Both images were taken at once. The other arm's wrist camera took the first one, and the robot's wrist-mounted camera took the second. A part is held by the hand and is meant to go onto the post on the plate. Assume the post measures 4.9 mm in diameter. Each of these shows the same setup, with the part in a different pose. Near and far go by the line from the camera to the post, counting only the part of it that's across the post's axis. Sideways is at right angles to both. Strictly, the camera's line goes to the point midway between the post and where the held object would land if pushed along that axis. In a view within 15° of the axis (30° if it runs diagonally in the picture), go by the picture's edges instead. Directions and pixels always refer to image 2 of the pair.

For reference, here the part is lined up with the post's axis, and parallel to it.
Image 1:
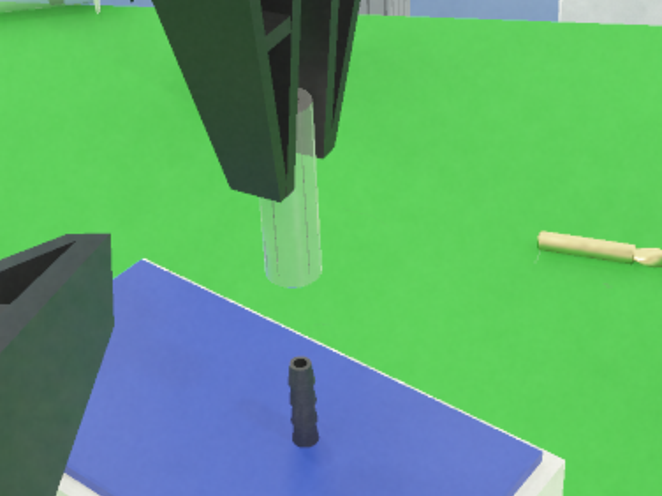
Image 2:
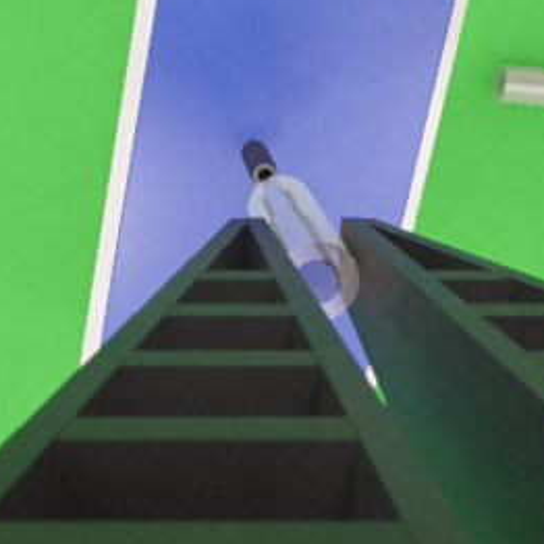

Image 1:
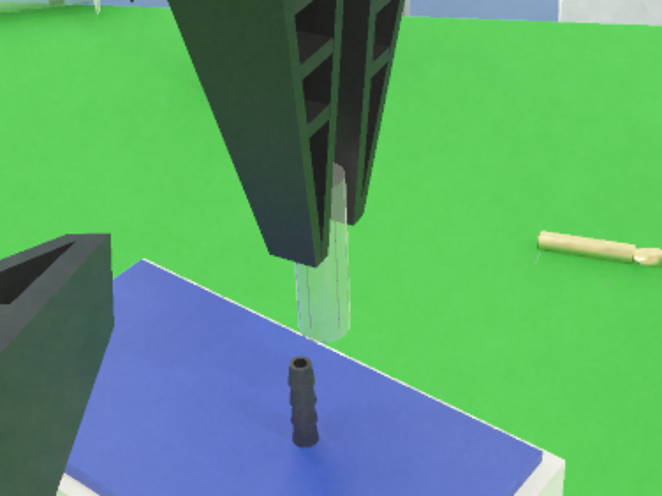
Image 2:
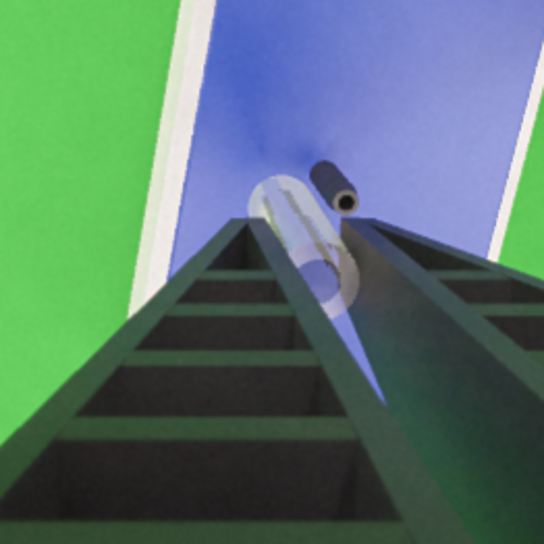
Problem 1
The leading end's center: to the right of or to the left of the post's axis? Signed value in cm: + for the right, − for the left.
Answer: -1.0
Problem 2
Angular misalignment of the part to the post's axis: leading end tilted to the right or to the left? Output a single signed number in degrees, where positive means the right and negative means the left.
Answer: 0
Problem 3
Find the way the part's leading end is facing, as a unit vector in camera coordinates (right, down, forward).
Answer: [0.00, -0.23, 0.97]

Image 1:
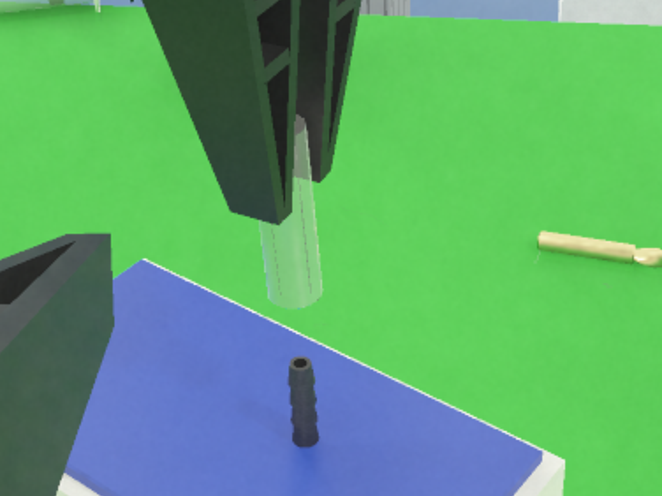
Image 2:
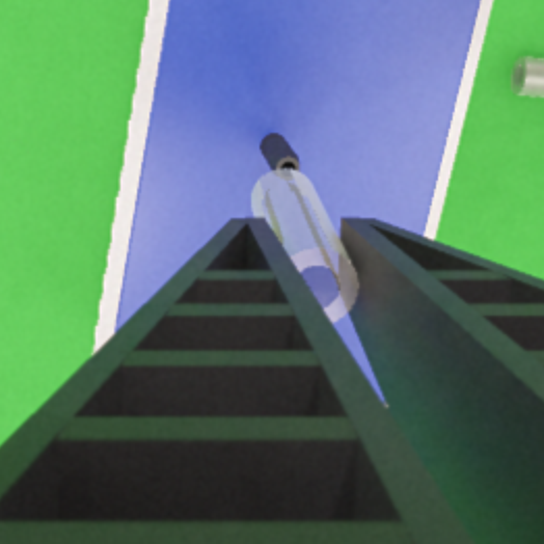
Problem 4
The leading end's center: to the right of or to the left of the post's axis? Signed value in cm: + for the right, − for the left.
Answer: -0.3
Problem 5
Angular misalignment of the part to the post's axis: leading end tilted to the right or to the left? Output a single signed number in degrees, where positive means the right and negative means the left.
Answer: 3
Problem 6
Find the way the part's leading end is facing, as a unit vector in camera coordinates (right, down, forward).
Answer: [0.01, -0.28, 0.96]

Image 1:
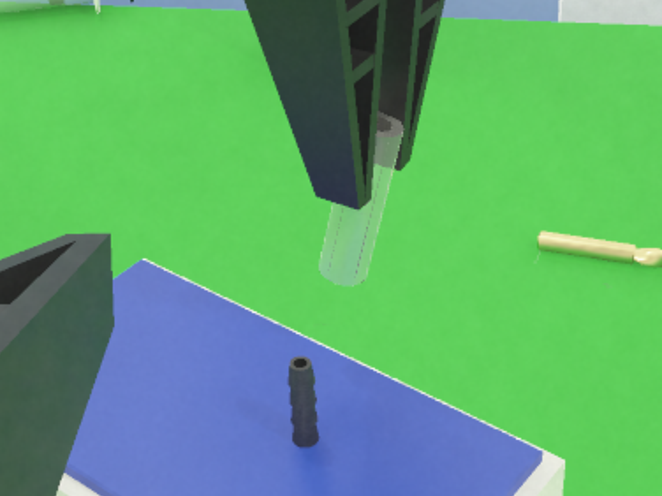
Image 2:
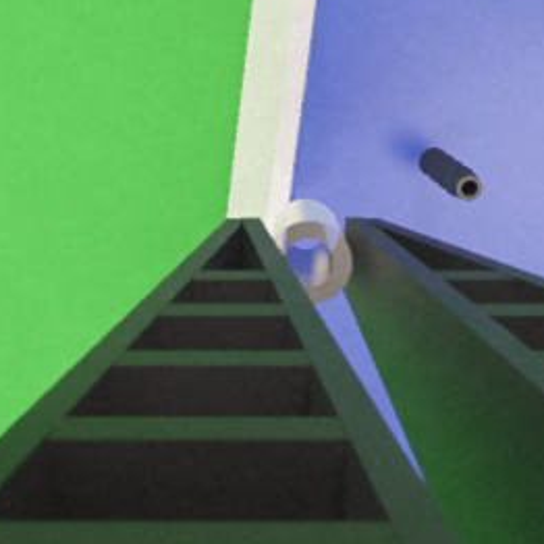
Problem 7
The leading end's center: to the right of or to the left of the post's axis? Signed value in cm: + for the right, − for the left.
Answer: -2.4
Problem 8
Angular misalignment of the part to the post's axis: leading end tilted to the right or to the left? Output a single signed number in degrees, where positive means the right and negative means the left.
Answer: 8
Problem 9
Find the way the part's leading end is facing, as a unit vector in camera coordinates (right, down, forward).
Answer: [0.14, -0.06, 0.99]

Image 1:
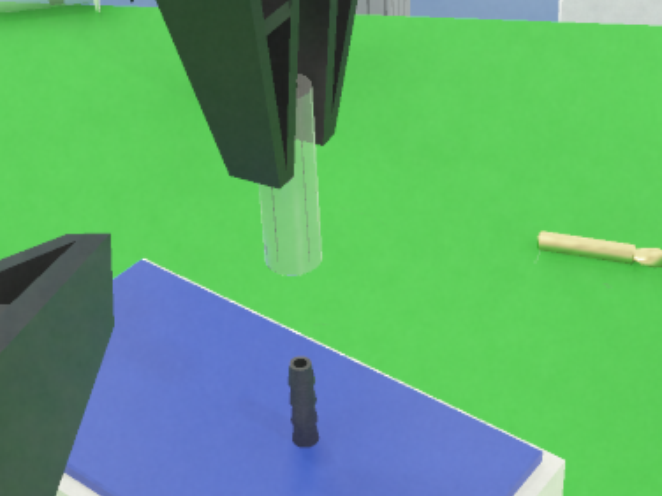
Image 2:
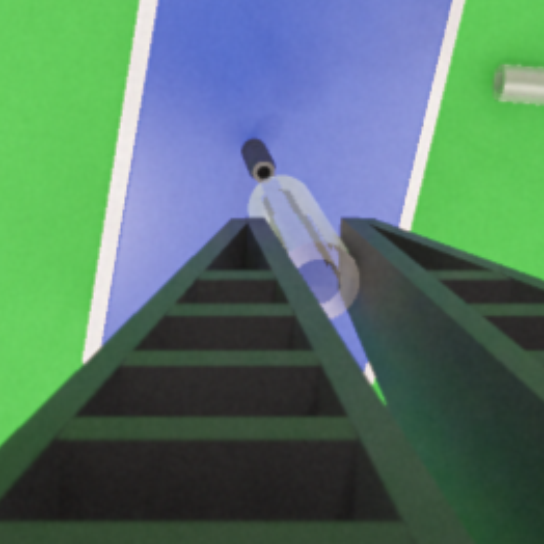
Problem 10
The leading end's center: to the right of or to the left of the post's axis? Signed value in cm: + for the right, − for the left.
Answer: 0.0
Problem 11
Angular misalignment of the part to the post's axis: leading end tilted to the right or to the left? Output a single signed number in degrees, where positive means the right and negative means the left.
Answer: 0
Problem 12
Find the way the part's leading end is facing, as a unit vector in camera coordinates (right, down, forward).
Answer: [0.00, -0.23, 0.97]
